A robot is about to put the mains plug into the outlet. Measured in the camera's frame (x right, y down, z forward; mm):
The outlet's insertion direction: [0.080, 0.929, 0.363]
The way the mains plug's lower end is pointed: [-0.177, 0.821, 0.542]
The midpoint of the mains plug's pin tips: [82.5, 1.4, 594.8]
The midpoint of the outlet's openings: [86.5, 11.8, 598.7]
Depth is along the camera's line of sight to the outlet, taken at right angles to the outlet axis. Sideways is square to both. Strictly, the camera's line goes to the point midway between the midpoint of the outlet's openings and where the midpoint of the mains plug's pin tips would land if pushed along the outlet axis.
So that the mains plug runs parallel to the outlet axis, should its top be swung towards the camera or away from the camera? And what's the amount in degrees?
10° away
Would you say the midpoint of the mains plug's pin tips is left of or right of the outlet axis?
Left
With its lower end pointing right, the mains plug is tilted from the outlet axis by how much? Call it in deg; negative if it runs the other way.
-16
